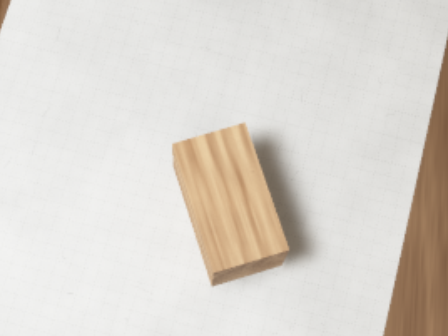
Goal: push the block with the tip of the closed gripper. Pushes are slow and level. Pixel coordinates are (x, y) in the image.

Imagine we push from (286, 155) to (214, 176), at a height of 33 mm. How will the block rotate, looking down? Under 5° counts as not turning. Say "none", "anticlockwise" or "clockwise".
anticlockwise

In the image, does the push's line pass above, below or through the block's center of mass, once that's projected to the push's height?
Above it

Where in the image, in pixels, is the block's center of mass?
(228, 206)

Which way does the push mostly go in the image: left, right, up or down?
left
